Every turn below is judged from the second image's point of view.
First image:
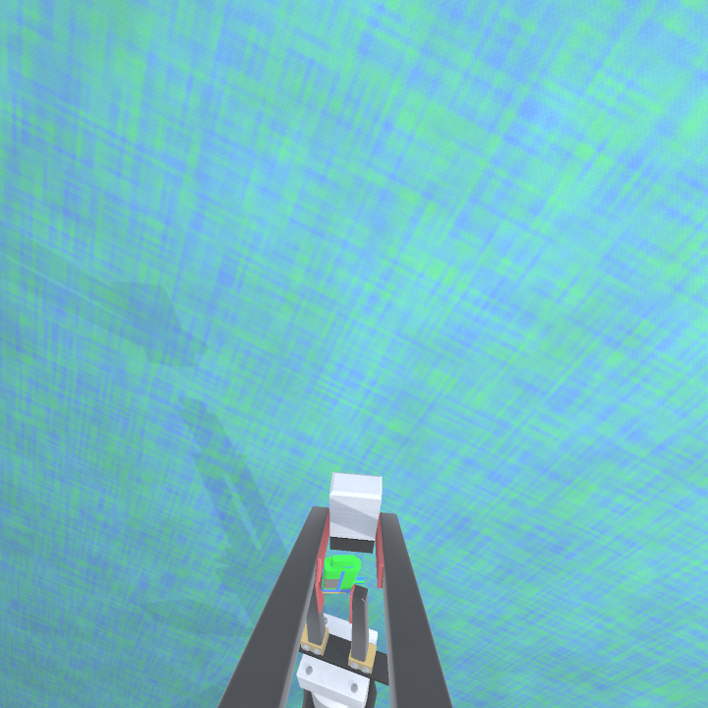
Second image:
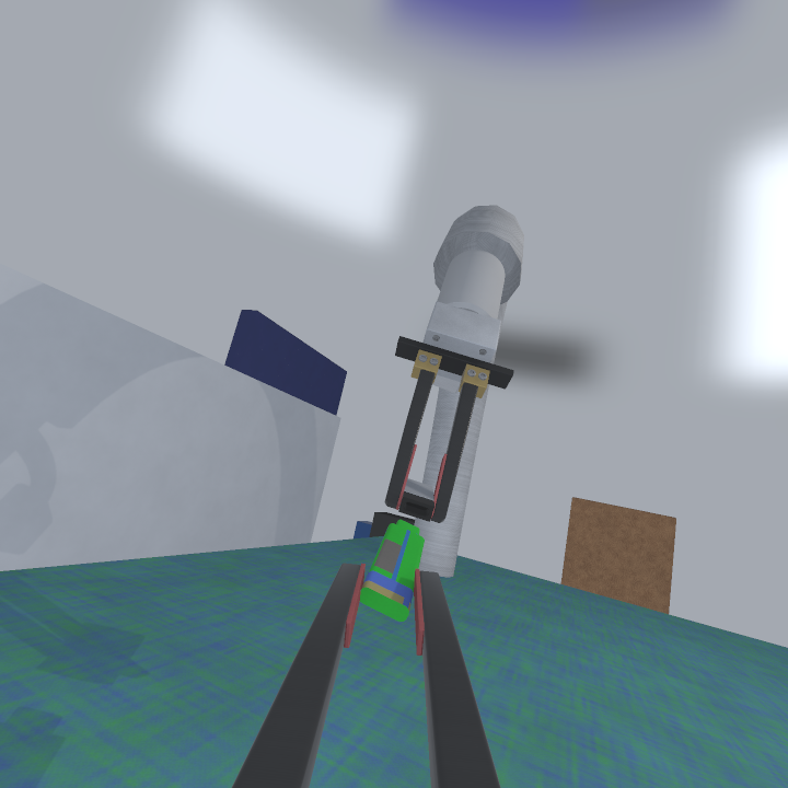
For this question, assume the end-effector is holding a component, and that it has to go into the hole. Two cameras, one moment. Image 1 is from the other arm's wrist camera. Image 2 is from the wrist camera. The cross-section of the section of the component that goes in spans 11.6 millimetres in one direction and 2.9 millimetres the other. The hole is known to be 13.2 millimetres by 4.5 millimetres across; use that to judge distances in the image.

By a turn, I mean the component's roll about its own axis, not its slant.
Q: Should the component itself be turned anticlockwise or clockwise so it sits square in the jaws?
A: anticlockwise

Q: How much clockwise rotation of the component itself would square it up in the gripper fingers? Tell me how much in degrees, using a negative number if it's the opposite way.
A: -17.5
